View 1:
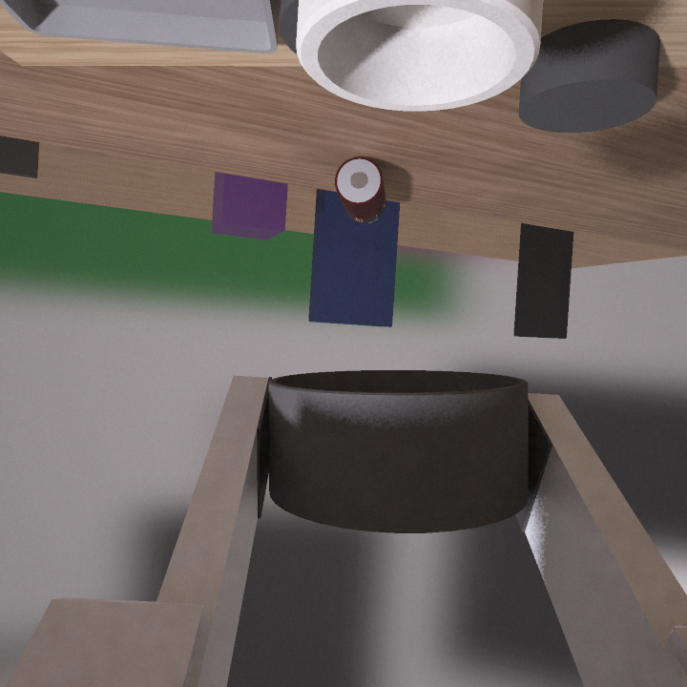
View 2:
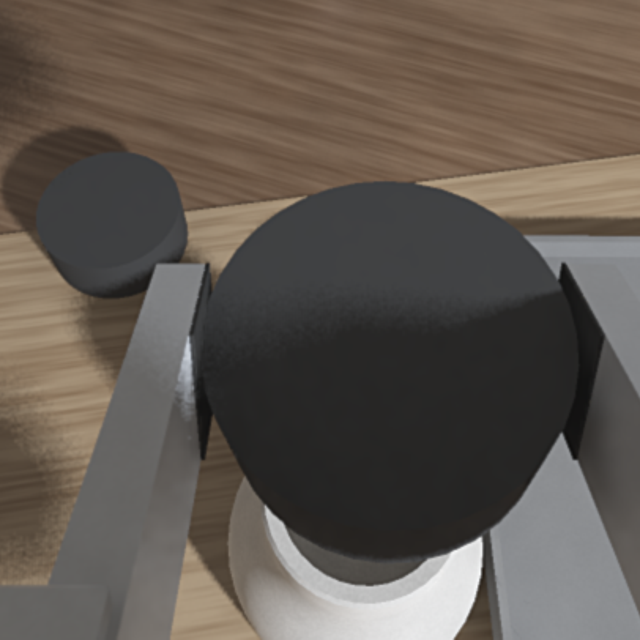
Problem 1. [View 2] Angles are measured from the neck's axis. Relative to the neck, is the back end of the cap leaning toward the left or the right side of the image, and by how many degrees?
Toward the left side, 4 degrees

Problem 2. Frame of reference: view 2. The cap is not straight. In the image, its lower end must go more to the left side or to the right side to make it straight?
left

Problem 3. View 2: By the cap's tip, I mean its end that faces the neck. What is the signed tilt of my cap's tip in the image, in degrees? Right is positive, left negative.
4°
